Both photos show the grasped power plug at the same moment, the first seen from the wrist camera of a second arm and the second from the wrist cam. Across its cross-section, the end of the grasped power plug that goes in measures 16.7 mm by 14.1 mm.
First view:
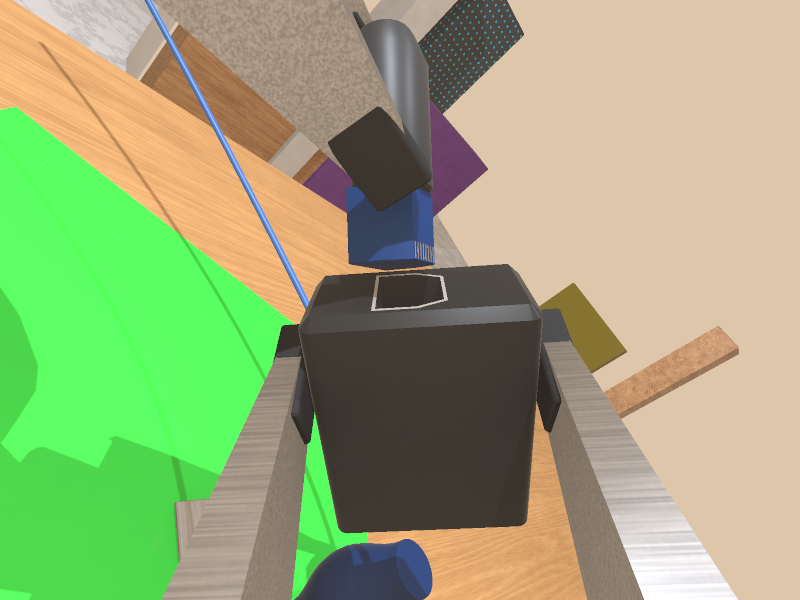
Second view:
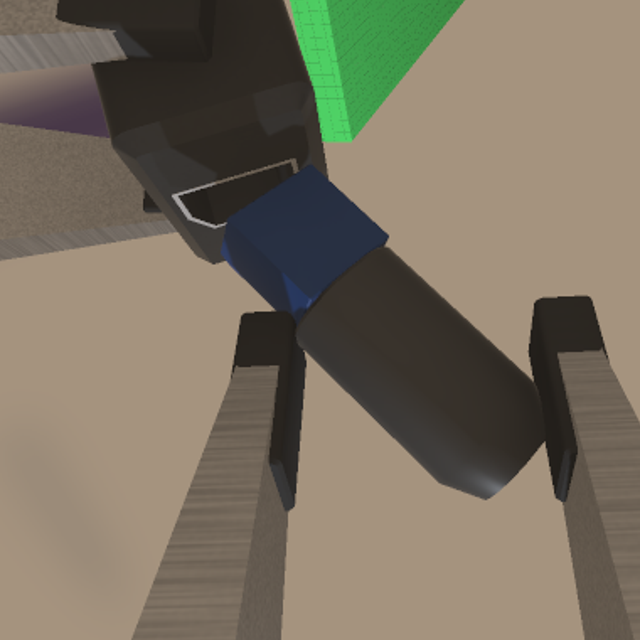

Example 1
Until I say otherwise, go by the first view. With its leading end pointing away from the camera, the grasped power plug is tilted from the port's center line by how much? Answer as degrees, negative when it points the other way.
-28
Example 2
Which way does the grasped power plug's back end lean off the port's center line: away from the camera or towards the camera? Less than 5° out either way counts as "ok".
away
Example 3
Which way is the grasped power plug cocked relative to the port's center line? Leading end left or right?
left
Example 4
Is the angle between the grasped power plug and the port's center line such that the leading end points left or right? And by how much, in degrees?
left, 2°
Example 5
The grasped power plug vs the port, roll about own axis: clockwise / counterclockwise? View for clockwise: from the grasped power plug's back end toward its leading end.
clockwise
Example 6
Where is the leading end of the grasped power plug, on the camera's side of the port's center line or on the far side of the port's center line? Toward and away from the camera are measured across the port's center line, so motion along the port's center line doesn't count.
far side
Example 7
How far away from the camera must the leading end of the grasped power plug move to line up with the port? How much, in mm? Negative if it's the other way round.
-2
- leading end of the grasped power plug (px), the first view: [395, 265]
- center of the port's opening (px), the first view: [409, 289]
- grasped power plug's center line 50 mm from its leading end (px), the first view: [387, 45]
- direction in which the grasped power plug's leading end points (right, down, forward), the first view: [0.04, 1.00, -0.04]
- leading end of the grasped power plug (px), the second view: [262, 218]
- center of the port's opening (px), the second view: [243, 197]
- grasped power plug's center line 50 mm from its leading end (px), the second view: [511, 455]
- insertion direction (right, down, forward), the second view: [-0.31, -0.92, 0.24]
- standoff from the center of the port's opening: 5 mm
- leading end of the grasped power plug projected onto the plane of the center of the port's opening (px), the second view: [252, 187]
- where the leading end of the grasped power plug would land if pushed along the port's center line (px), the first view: [397, 286]
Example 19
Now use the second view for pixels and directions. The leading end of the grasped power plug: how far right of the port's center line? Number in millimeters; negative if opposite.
2
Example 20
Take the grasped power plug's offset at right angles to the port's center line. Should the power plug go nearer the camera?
No
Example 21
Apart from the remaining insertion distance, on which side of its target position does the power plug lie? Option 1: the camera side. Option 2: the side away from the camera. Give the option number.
1
